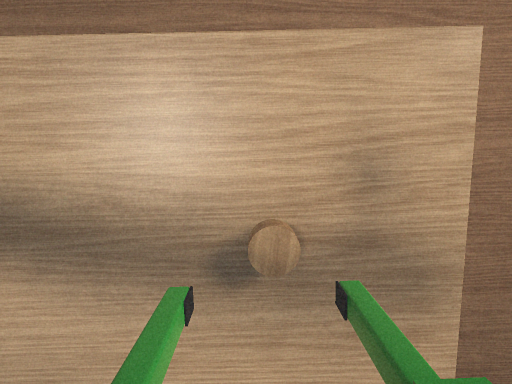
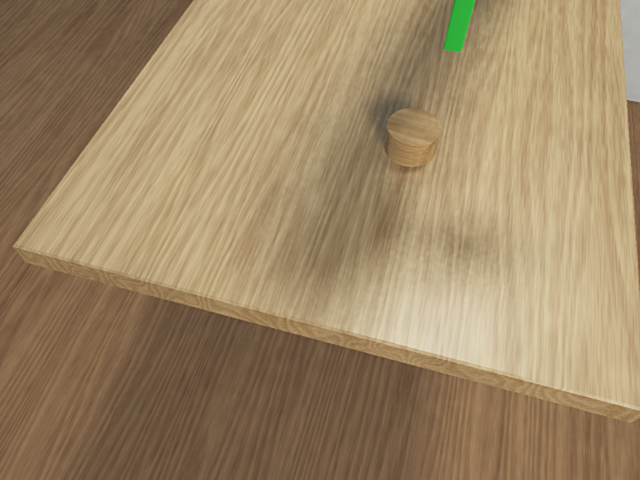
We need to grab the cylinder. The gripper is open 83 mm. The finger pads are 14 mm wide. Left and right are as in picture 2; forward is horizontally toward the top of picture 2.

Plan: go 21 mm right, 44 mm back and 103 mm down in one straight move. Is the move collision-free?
Yes.
